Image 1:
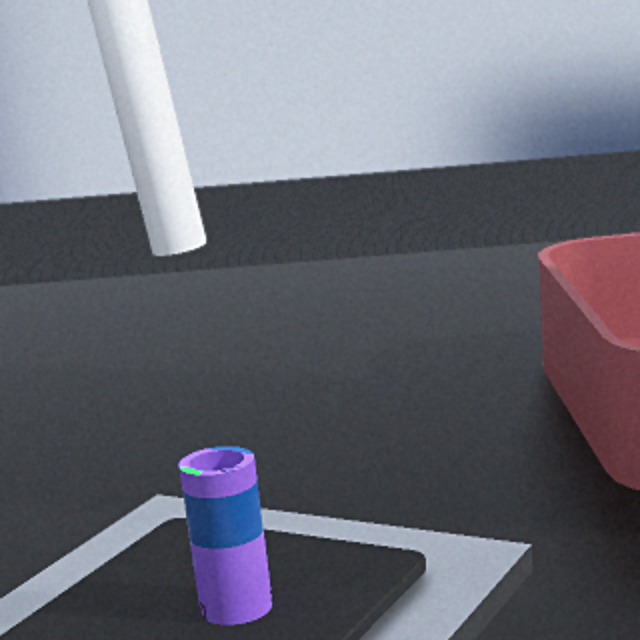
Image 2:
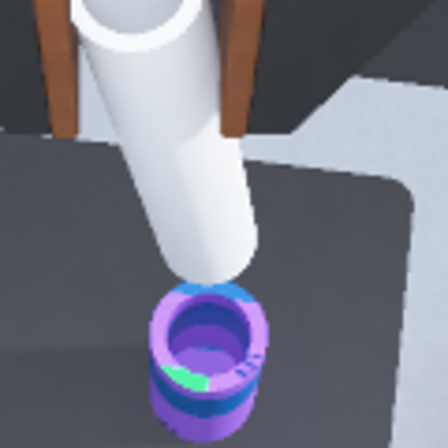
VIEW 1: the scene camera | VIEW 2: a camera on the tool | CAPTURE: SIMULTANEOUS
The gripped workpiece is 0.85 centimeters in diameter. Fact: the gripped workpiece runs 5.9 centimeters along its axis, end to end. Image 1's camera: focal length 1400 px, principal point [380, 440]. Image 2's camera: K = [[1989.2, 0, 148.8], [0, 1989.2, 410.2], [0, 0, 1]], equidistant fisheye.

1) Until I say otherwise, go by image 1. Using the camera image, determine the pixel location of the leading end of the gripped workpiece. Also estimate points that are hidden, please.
[179, 247]
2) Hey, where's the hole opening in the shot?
[216, 460]
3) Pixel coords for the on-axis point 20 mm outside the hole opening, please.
[200, 343]
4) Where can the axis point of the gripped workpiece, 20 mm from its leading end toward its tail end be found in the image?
[147, 118]
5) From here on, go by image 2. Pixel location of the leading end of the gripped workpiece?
[207, 238]
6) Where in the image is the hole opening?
[208, 334]
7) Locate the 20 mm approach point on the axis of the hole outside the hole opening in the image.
[215, 282]
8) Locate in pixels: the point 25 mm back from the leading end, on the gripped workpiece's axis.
[183, 152]
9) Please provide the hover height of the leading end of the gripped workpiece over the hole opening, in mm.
35.7 mm
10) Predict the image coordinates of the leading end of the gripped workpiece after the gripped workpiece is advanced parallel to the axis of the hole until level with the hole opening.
[198, 338]
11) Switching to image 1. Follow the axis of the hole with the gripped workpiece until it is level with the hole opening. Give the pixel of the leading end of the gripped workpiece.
[209, 461]
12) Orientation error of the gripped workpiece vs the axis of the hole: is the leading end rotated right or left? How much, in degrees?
right, 6 deg
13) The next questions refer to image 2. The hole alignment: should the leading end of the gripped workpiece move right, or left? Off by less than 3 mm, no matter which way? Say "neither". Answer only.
neither
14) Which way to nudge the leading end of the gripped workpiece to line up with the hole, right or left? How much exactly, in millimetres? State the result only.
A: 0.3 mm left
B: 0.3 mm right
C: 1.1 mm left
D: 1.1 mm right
D
